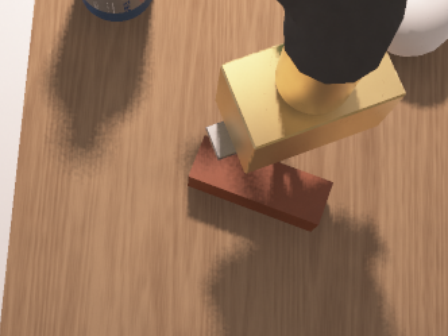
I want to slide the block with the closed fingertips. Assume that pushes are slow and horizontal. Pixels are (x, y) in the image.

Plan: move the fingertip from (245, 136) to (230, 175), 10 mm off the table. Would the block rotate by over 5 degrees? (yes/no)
yes
